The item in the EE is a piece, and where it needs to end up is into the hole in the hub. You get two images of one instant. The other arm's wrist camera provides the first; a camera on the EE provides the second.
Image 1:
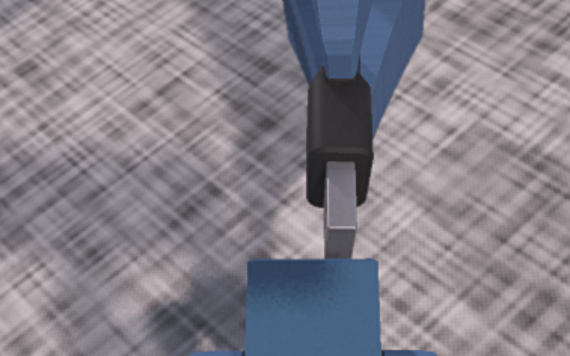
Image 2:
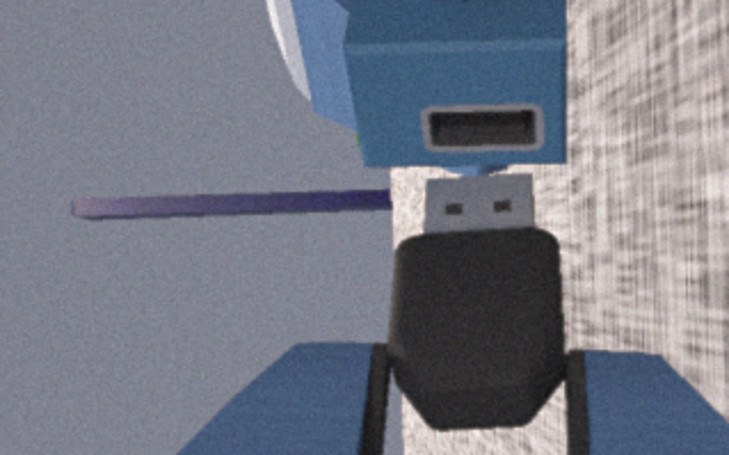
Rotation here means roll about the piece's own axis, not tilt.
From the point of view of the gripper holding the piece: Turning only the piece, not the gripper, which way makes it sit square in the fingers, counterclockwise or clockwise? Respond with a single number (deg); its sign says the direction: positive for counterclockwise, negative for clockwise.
-7

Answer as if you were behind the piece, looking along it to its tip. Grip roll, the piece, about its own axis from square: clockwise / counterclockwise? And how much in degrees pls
7° counterclockwise
